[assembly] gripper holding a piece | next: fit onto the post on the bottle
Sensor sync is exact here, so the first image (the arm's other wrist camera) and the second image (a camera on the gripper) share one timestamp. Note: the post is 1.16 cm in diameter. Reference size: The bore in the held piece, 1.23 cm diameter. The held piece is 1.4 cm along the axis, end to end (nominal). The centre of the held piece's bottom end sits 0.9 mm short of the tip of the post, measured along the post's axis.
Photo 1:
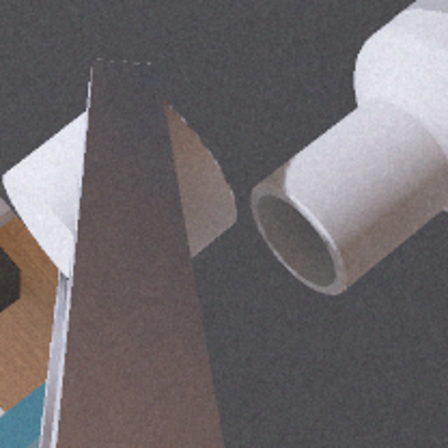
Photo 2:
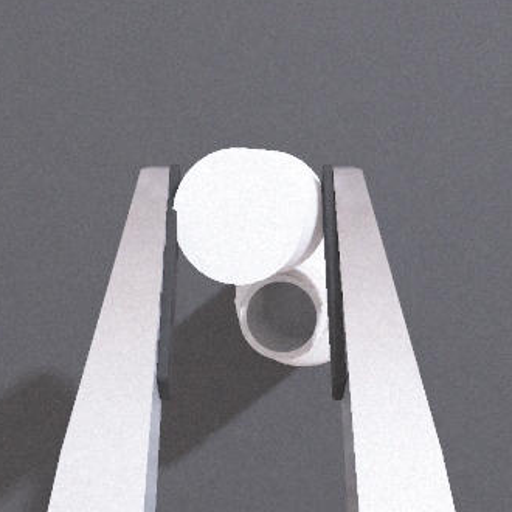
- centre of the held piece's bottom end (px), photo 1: (178, 152)
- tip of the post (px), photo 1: (295, 241)
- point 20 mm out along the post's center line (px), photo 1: (115, 383)
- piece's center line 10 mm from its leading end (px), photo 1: (93, 220)
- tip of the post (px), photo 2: (281, 316)
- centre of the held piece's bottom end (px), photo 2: (268, 212)
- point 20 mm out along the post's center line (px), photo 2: (251, 343)
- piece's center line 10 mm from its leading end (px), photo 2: (246, 215)
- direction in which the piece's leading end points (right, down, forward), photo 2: [0.29, -0.04, 0.96]
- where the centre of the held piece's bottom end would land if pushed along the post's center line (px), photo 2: (269, 211)
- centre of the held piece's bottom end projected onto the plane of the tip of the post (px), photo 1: (186, 147)

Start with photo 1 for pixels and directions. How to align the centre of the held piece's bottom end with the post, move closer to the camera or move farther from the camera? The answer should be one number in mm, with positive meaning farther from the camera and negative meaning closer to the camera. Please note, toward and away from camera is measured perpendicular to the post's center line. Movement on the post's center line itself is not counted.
-6.6

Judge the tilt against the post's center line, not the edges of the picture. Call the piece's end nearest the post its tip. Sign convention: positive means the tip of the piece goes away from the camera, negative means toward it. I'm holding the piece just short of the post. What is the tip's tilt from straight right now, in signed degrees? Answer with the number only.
-5

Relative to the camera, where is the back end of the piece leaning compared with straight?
Away from the camera

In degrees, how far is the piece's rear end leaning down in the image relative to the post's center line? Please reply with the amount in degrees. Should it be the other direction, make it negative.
2

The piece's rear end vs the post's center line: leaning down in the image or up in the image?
down

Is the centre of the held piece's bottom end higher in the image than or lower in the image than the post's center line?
higher

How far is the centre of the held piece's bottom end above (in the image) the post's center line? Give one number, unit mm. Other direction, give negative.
12.3
